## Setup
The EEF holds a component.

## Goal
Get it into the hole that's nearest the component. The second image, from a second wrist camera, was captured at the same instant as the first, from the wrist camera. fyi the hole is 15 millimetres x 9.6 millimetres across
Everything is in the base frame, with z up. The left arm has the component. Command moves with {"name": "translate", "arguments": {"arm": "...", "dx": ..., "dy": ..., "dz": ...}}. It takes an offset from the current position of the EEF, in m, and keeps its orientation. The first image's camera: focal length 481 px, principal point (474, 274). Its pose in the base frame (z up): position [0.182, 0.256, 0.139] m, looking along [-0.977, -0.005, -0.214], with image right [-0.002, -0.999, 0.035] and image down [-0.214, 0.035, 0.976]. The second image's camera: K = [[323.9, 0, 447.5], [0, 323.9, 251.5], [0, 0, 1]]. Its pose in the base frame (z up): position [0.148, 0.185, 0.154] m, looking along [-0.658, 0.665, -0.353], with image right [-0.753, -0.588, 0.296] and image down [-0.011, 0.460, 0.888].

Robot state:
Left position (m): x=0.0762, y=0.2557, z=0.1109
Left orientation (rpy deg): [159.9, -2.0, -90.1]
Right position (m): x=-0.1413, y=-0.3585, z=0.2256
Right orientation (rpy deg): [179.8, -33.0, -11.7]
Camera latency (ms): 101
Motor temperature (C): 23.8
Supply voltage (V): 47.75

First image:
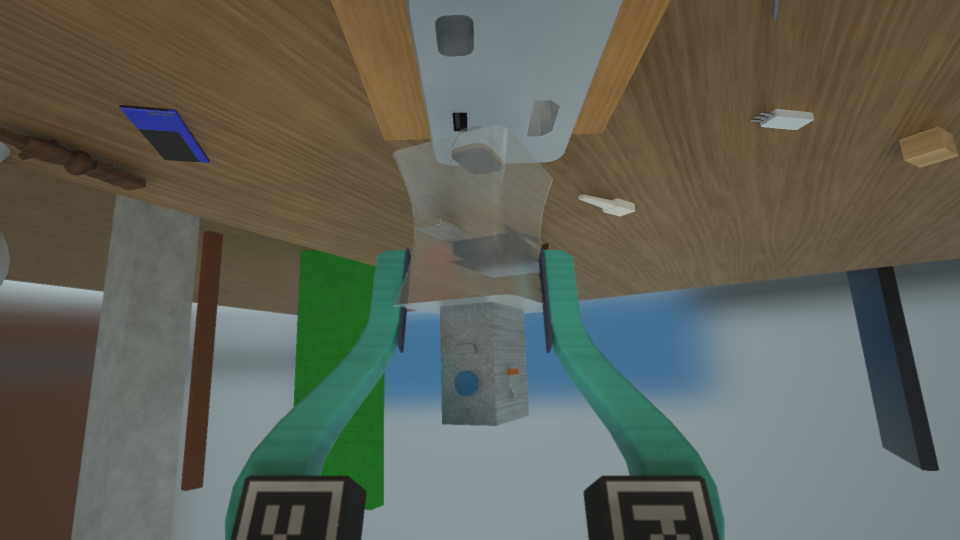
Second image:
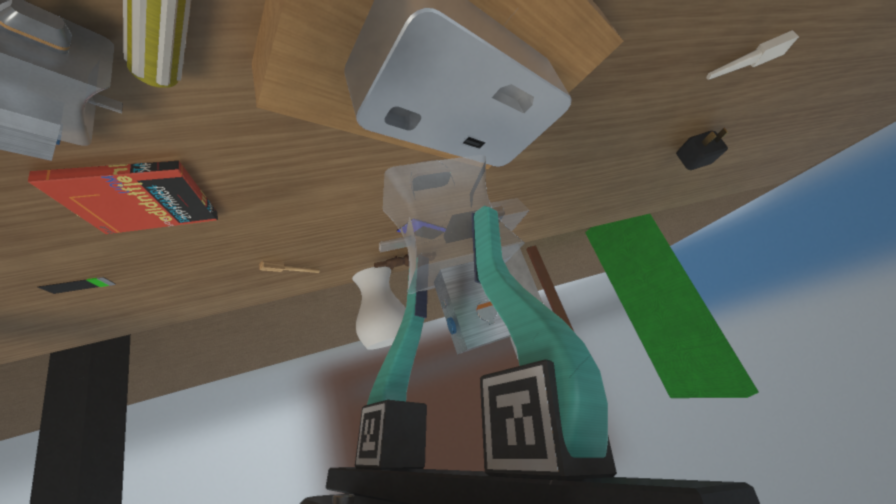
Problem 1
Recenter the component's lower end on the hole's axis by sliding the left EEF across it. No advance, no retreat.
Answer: {"name": "translate", "arguments": {"arm": "left", "dx": -0.0015, "dy": 0.0048, "dz": 0.0000}}
